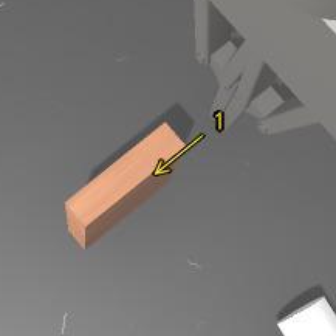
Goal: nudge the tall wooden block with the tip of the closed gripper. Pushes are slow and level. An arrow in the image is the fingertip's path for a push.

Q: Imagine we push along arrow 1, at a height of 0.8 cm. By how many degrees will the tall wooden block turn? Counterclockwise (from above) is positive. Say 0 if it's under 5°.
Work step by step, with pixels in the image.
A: The push goes from [202, 135] to [155, 173].
In the image, it goes mostly left.
The center of mass is at [121, 191]. Projected to the push's height, it's at [119, 203].
The push's line passes through the center of mass.
Pushing left, through the center of mass, slides it with almost no turn.
Answer: 0
